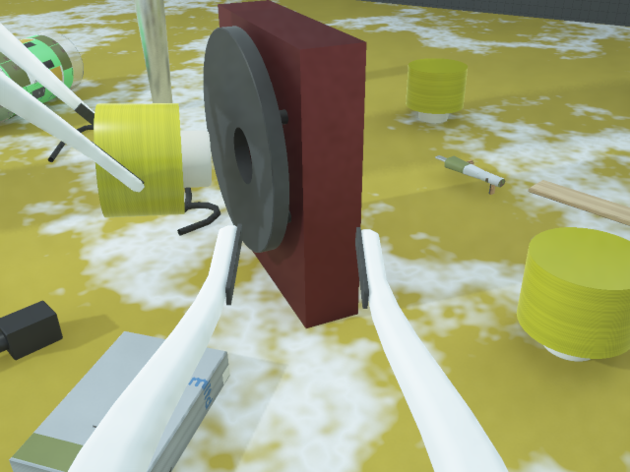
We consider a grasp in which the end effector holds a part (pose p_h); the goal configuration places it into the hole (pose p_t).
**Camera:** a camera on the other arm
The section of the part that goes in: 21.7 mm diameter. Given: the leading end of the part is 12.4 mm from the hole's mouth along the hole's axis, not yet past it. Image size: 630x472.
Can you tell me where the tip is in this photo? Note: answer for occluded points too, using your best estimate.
(209, 158)
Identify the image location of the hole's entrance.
(242, 156)
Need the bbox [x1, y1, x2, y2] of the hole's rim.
[233, 127, 252, 184]
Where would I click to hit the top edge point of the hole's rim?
(237, 127)
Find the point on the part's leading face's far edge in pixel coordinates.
(208, 159)
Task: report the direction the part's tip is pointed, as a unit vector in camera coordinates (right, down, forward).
[0.98, -0.05, 0.21]
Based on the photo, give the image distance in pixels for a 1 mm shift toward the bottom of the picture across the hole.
2.6
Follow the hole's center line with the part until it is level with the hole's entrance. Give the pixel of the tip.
(240, 153)
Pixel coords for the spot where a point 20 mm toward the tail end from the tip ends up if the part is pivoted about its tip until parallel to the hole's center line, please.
(157, 167)
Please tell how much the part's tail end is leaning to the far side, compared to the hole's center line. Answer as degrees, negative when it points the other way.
9
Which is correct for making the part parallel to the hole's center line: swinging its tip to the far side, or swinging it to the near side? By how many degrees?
9° to the far side
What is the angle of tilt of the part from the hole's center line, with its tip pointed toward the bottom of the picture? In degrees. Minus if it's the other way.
8
